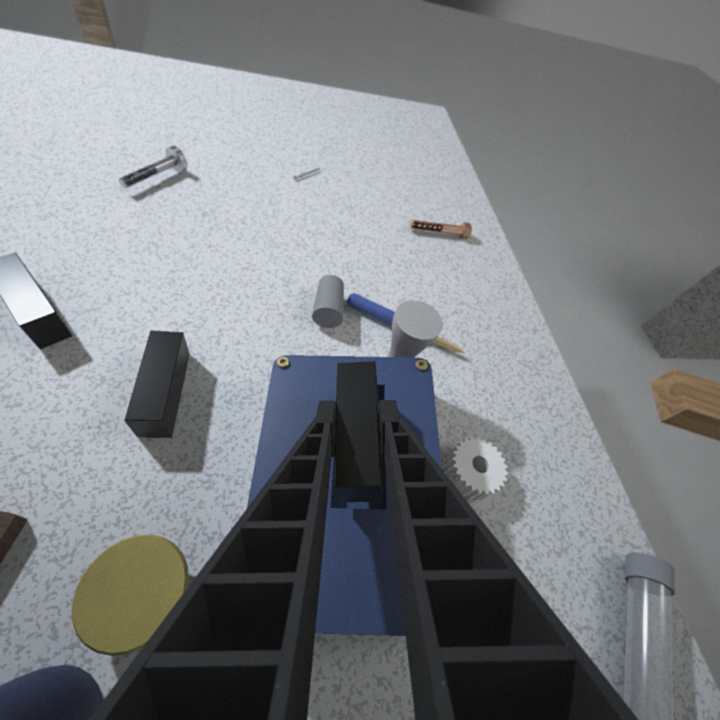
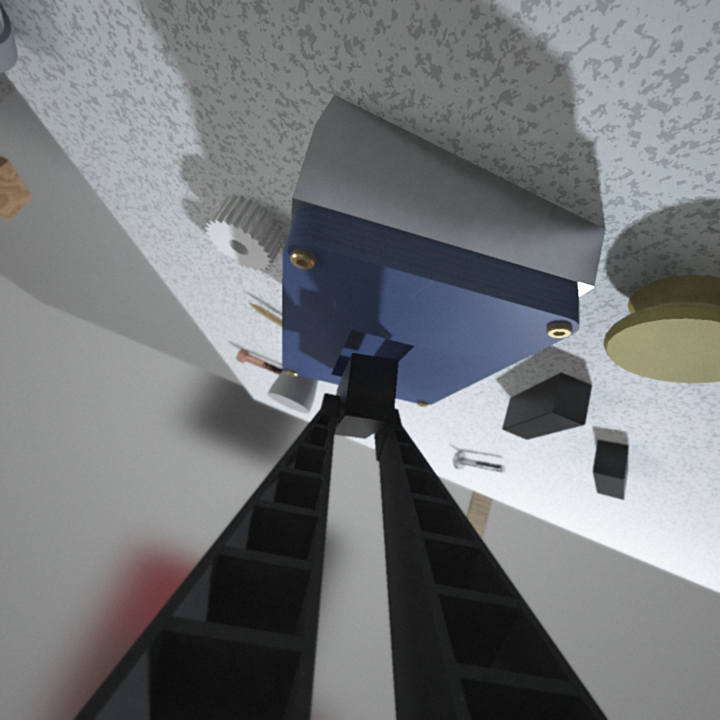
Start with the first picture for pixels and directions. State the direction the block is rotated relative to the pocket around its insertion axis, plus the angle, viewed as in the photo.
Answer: counterclockwise, 2.2°
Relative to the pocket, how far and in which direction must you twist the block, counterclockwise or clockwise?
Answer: Twist it 2.2° clockwise.
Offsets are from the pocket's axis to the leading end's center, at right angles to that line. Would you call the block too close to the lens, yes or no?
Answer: Yes
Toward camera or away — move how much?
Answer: 2 mm away from the camera.
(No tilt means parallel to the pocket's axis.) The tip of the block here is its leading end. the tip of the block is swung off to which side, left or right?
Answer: right
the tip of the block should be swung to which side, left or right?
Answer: left
